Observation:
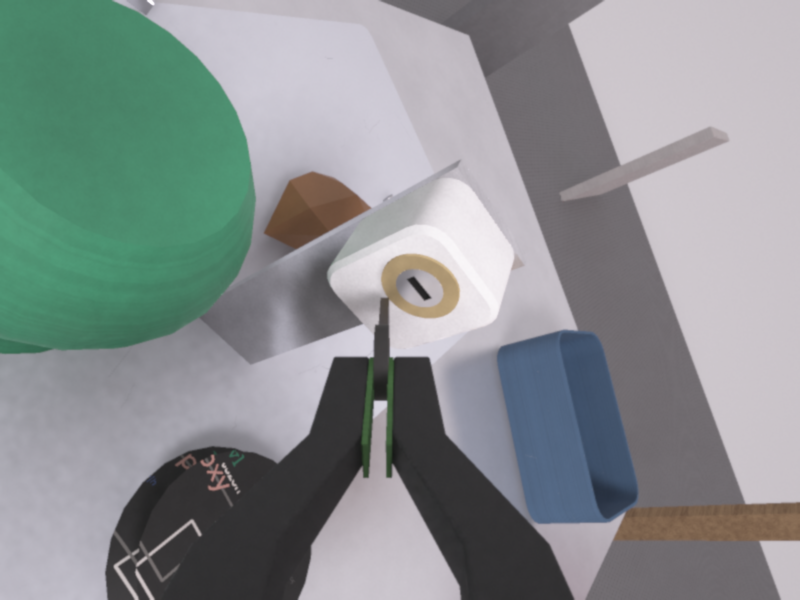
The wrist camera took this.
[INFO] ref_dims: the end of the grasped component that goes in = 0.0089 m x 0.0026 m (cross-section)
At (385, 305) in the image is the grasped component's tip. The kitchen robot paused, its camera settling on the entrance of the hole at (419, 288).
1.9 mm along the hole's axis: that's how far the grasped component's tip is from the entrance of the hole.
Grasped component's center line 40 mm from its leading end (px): (381, 383)
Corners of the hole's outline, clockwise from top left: (406, 279), (414, 275), (432, 298), (424, 300)
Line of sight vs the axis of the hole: 45°
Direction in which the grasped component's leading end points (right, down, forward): [0.00, -0.49, 0.87]
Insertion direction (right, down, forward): [0.32, -0.67, 0.67]
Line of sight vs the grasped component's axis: 29°
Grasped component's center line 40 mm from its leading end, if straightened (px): (333, 406)
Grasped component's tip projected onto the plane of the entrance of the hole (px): (387, 301)
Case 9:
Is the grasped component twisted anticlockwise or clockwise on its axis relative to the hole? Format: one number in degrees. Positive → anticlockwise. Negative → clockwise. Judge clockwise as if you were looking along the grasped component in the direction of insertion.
-36
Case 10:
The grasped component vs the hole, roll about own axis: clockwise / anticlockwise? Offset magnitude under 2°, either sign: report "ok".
Clockwise
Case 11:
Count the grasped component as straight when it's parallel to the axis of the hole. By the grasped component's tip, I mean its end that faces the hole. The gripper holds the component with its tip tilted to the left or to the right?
The tip is tilted to the left.
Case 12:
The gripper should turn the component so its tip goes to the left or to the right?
So the tip goes to the right.
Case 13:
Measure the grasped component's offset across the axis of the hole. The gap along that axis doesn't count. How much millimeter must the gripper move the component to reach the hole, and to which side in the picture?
7.1 mm to the right
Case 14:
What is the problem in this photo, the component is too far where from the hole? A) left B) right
A
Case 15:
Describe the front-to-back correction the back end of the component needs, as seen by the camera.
Leaning away from the camera
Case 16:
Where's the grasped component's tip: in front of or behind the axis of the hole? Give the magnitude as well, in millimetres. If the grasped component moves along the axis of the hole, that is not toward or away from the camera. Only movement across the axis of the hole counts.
Behind, 11.5 mm
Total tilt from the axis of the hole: 24°
